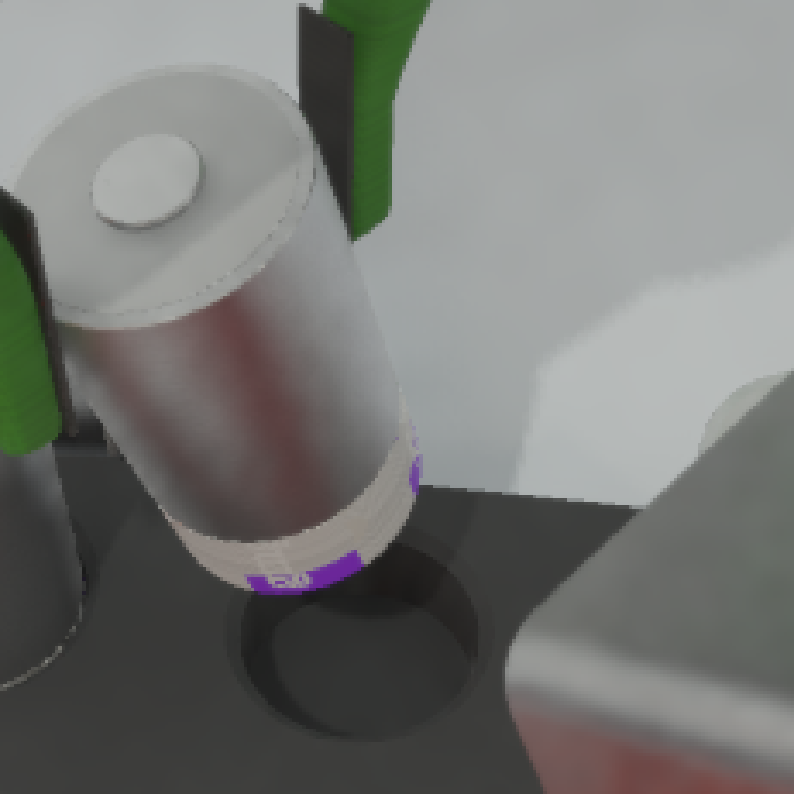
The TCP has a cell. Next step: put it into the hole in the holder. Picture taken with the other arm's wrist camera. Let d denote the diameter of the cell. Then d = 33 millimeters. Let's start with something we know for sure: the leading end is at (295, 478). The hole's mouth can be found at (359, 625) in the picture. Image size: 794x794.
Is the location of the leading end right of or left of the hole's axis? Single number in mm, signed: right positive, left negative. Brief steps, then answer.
Leading end at (295, 478), hole at (359, 625)
Gap along the axis ≈ 26.4 mm
Pushed straight in, it lands at (301, 594)
Its miss has a component of 56.3 px left
Scale that way ≈ 7.07 px/mm
Offset = 56.3 / 7.07 = 8.0 mm
Answer: -8.0
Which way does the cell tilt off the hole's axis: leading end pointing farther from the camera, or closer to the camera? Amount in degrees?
Farther, 10°
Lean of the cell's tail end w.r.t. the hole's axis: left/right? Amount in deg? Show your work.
Leading end at (295, 478)
50 mm back along its center line: (181, 251)
If it were straight, that would be at (281, 181)
The difference has a component of 98.6 px left
At about 9.66 px/mm, that's 98.6 / 9.66 = 10.2 mm
Its tail end leans asin(10.2 / 50) = 12° that way, so its leading end points right
Answer: Left, 12°
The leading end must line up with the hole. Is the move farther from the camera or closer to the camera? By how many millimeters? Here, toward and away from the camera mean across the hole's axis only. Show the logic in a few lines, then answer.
Leading end at (295, 478), hole at (359, 625)
Gap along the axis ≈ 26.4 mm
Pushed straight in, it lands at (301, 594)
Its miss has a component of 33.0 px farther from the camera
Scale that way ≈ 5.85 px/mm
Offset = 33.0 / 5.85 = 5.6 mm
Answer: Closer, 5.6 mm
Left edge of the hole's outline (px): (238, 630)
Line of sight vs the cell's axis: 32°
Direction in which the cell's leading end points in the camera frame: [0.12, 0.33, 0.94]
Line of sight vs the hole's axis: 34°
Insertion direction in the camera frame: [-0.07, 0.50, 0.87]
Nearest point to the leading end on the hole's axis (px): (358, 510)
